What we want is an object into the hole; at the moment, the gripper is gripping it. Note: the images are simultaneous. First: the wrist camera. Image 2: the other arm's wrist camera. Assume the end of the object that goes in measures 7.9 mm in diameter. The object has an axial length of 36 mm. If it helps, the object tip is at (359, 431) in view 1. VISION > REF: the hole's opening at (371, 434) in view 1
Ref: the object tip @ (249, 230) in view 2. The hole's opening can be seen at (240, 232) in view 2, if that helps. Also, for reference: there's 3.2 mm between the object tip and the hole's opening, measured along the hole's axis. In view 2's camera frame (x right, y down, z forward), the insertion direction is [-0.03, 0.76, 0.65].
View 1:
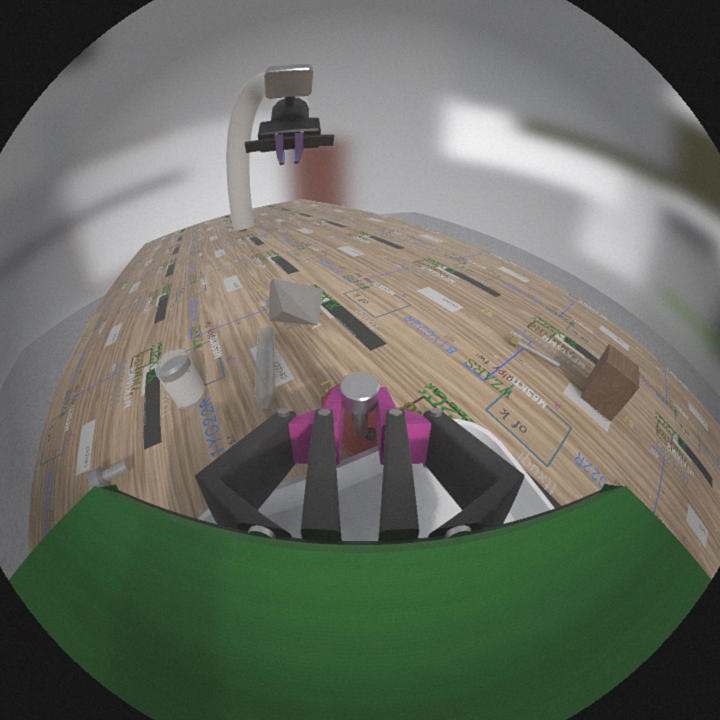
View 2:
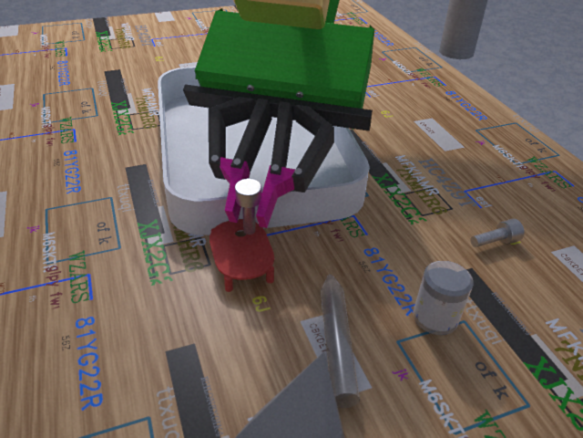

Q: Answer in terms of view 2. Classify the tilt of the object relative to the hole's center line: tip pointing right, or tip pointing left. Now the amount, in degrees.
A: 0°
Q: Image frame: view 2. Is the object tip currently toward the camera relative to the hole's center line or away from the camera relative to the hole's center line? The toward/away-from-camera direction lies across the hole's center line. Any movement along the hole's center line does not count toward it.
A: toward
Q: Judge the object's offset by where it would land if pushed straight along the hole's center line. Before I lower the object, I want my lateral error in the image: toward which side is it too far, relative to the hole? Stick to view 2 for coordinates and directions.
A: The right.
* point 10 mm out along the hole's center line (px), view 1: (371, 423)
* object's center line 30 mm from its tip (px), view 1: (359, 394)
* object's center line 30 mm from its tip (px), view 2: (248, 194)
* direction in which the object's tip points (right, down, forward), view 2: [-0.03, 0.76, 0.65]
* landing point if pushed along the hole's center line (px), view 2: (249, 234)
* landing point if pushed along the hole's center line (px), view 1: (359, 434)
